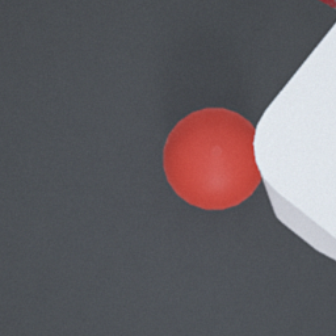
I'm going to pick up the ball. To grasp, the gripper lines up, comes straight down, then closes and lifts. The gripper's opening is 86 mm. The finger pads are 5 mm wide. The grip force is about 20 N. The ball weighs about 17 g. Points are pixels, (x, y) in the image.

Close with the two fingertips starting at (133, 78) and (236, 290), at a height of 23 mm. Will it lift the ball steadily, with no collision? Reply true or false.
false
